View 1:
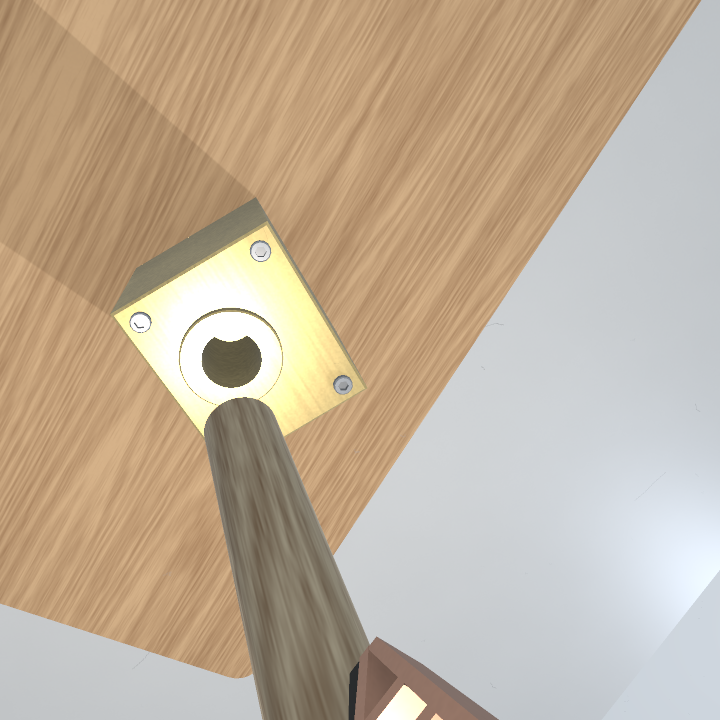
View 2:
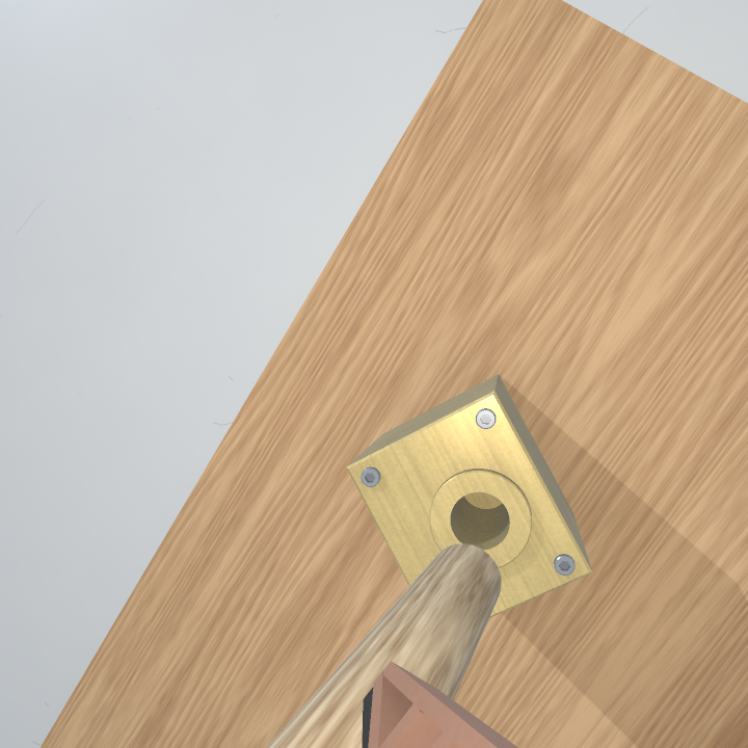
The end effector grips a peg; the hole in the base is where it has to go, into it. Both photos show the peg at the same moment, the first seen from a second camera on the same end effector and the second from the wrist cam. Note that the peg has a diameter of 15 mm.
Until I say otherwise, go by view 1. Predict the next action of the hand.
Tilt the peg's tail end 7° left and 4° to the near side, pivoting on its tip. Move the peg 1.2 mm left. Then push it straight in.
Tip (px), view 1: (240, 429)
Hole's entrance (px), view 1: (231, 360)
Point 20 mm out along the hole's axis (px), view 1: (233, 387)
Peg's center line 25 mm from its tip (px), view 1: (262, 499)
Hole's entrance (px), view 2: (479, 521)
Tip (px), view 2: (464, 579)
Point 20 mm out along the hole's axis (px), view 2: (476, 544)
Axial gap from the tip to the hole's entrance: 43.5 mm
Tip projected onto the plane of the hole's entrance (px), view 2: (475, 520)
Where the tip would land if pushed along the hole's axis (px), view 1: (236, 360)
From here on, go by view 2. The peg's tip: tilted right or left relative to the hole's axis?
Right
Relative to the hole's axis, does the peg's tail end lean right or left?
Left
